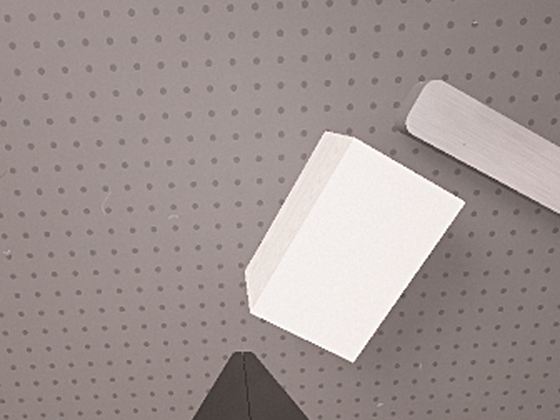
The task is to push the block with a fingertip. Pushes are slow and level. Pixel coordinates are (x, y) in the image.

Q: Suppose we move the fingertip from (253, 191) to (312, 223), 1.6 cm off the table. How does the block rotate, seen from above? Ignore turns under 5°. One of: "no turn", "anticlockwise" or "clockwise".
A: no turn
